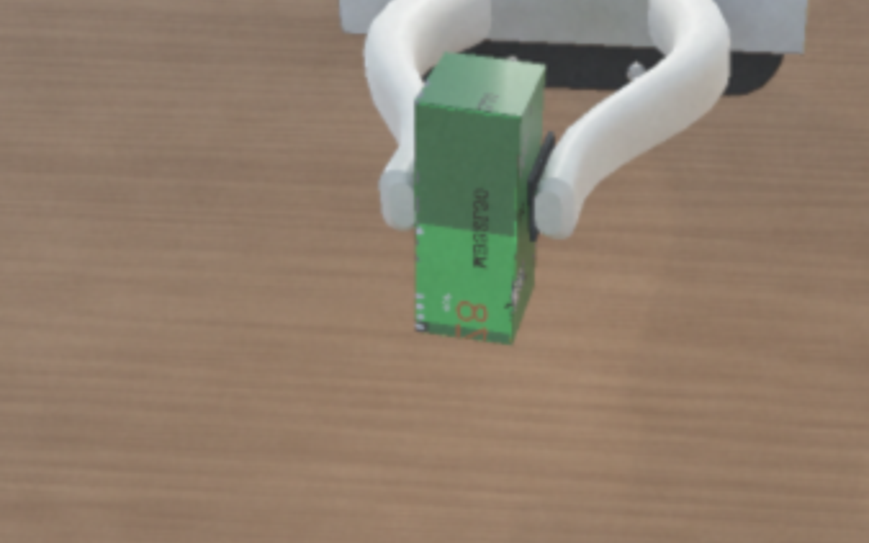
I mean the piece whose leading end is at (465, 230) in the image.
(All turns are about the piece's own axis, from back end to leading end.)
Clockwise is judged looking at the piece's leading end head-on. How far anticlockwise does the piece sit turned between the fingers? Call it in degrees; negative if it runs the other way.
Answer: -5
